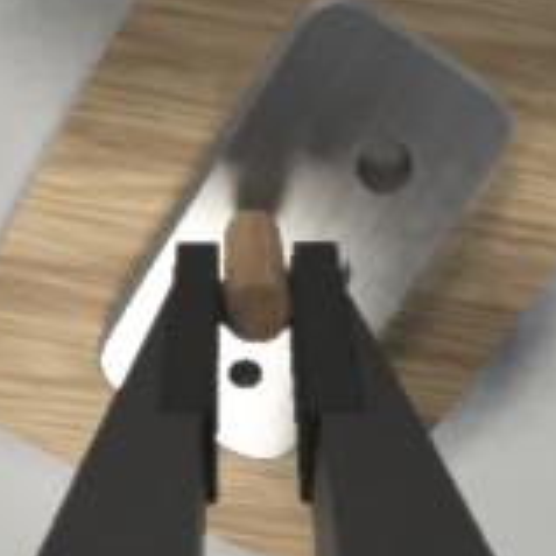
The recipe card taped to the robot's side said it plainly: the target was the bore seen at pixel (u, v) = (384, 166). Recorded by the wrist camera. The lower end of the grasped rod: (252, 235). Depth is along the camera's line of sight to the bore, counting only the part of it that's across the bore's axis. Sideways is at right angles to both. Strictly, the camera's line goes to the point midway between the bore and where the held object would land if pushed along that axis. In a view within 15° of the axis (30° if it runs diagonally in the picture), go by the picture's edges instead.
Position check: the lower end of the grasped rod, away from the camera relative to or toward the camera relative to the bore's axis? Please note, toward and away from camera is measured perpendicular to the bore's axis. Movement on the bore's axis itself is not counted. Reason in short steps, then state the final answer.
Leading end at (252, 235), bore at (384, 166)
Gap along the axis ≈ 6.6 mm
Pushed straight in, it lands at (251, 223)
Its miss has a component of 6.5 px away from the camera
Scale that way ≈ 5.67 px/mm
Offset = 6.5 / 5.67 = 1.1 mm
Final answer: away

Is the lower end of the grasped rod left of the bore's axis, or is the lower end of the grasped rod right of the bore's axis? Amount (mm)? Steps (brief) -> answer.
Leading end at (252, 235), bore at (384, 166)
Gap along the axis ≈ 6.6 mm
Pushed straight in, it lands at (251, 223)
Its miss has a component of 145.0 px left
Scale that way ≈ 5.87 px/mm
Offset = 145.0 / 5.87 = 24.7 mm
Final answer: left, 24.7 mm
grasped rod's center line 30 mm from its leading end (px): (256, 304)
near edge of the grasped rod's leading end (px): (243, 213)
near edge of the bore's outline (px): (375, 140)
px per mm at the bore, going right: 5.8
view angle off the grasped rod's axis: 17 deg
